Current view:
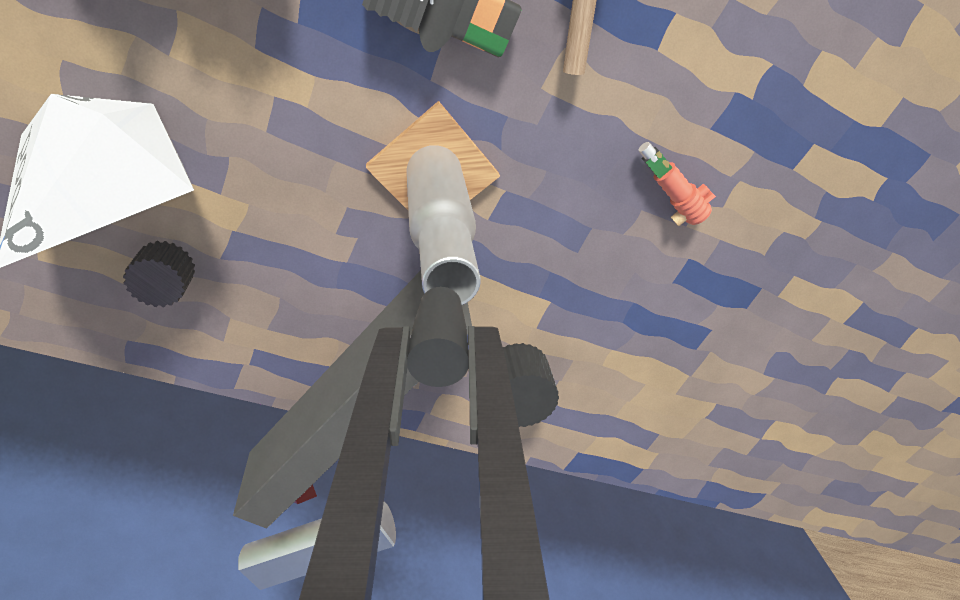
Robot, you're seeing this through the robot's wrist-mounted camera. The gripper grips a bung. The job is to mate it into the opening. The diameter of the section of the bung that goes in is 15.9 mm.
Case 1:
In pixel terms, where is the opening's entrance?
(451, 283)
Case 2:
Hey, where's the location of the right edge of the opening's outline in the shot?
(476, 280)
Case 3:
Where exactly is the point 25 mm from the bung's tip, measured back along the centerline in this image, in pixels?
(438, 353)
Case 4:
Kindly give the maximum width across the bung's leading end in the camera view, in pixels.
40 px
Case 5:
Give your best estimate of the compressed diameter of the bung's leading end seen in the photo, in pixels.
33 px
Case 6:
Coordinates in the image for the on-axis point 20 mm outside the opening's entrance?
(457, 319)
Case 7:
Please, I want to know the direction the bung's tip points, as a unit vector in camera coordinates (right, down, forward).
[-0.03, -0.54, 0.84]
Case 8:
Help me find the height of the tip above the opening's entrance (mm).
9.3 mm
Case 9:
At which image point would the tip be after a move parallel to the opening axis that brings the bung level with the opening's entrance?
(439, 287)
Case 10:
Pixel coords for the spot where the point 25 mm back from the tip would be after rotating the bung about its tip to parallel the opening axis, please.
(447, 353)
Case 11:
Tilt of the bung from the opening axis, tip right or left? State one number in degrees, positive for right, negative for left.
5
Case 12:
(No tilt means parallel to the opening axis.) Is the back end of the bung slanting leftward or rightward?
It slants leftward.
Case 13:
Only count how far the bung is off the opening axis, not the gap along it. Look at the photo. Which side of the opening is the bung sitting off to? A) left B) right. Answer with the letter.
A
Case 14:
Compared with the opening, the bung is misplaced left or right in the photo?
Left
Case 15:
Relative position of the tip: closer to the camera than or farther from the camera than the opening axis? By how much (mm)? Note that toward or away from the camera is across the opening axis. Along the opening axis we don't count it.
Farther, 1.0 mm
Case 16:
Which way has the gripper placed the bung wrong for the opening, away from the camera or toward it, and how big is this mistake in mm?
Away from the camera, 1.0 mm.
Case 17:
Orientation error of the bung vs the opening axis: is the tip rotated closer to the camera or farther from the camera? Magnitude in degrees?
Farther, 1°
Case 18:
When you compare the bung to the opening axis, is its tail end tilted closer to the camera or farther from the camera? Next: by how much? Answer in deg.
Closer, 1°
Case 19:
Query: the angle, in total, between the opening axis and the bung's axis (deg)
5°
